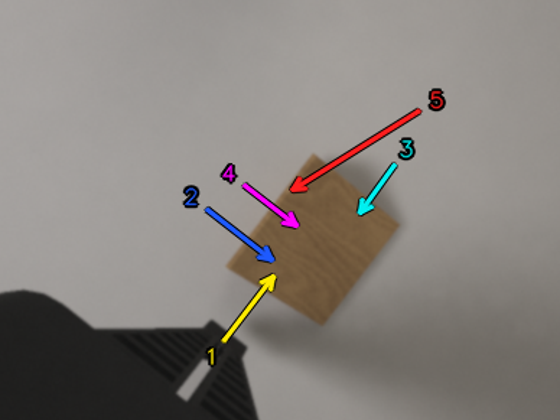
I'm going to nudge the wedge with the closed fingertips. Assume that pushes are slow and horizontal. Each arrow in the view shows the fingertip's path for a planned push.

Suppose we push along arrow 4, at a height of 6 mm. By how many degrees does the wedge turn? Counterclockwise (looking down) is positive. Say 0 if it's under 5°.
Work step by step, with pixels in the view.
The push goes from [244, 185] to [296, 225].
In the view, it goes mostly right.
The center of mass is at [306, 234].
The push's line passes through the center of mass.
Pushing right, through the center of mass, slides it with almost no turn.
Answer: 0
